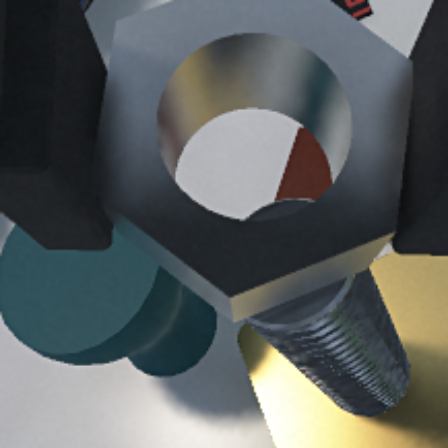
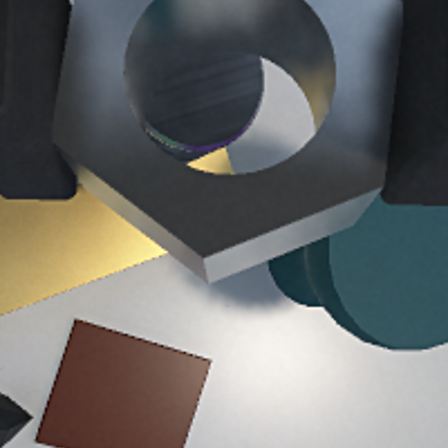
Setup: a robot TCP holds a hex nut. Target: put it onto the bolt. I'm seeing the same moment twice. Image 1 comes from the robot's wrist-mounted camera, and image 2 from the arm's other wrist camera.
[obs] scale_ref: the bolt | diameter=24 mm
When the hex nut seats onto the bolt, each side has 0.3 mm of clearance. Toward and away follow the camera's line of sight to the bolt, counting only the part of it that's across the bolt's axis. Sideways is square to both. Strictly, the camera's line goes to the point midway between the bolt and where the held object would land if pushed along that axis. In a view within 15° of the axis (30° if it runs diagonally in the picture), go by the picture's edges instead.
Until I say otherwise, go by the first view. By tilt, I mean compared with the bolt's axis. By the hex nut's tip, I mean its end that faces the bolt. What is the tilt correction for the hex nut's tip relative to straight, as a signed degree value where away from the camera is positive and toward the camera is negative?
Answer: -19°

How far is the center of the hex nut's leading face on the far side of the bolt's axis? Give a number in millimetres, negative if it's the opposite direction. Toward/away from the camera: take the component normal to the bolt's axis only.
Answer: 10

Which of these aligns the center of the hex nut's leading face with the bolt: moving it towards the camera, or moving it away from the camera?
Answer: Towards

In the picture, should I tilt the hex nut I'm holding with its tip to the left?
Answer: No
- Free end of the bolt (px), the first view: (285, 260)
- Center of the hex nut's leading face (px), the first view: (253, 183)
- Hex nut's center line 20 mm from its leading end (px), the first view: (254, 126)
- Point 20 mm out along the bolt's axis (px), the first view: (243, 202)
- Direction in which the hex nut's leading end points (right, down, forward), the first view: [-0.03, 0.10, 0.99]
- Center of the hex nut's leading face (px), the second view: (229, 132)
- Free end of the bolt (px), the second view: (195, 73)
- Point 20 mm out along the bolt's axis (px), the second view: (241, 35)
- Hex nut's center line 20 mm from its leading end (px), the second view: (230, 72)
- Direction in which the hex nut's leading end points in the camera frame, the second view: [-0.03, 0.10, 0.99]
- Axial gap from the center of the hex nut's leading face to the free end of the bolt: 8 mm
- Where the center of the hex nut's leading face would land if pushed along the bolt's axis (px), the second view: (212, 141)
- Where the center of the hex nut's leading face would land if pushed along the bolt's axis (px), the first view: (269, 207)
